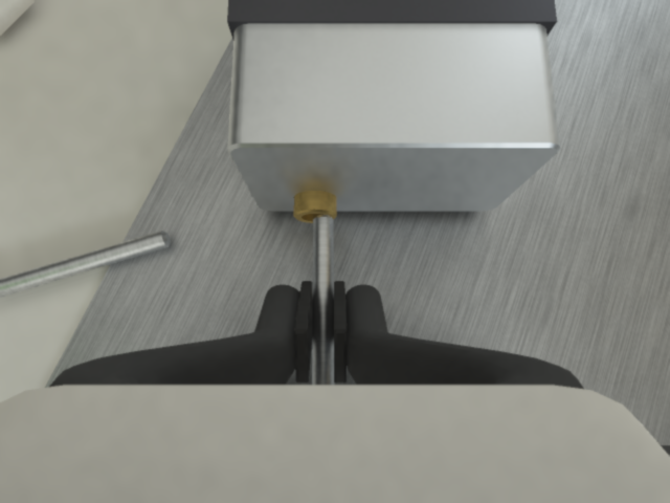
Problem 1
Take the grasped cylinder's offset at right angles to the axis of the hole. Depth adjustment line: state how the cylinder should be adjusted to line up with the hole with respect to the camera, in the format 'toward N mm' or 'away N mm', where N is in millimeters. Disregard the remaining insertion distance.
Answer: away 4.3 mm
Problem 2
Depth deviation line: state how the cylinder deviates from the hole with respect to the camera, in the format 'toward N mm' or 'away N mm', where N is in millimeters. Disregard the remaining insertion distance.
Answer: toward 4.3 mm
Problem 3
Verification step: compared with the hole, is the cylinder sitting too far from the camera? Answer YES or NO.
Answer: NO
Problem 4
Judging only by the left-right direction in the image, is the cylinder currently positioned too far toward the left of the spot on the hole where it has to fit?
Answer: No
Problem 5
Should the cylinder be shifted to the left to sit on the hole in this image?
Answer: Yes
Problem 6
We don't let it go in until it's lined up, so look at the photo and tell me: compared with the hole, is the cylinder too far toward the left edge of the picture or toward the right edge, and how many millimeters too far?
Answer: Toward the right edge, 1.8 mm
